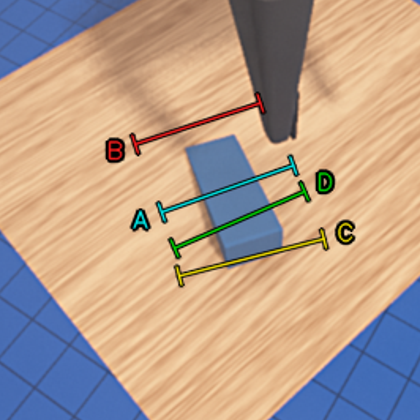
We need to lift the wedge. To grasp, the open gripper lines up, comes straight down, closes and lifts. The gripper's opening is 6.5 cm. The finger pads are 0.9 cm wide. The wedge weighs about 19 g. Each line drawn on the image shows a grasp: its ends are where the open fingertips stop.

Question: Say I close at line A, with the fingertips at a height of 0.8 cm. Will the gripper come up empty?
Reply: No.
